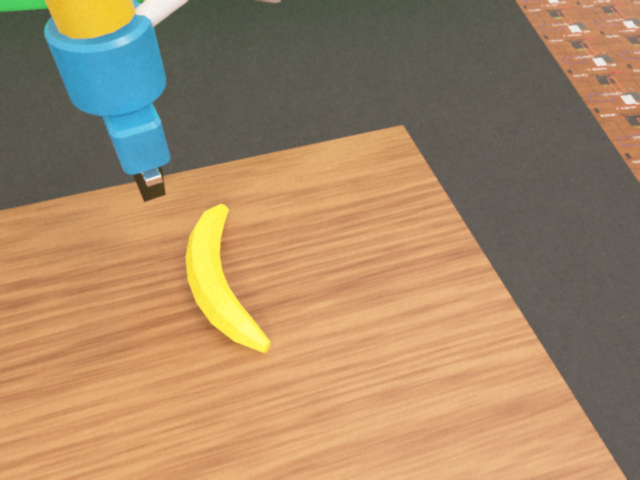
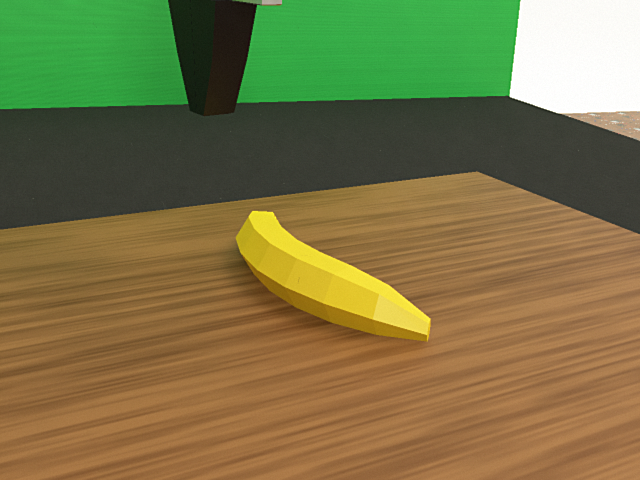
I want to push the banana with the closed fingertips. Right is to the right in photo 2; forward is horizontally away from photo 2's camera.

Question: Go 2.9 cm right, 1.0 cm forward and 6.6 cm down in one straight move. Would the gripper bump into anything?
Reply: Yes
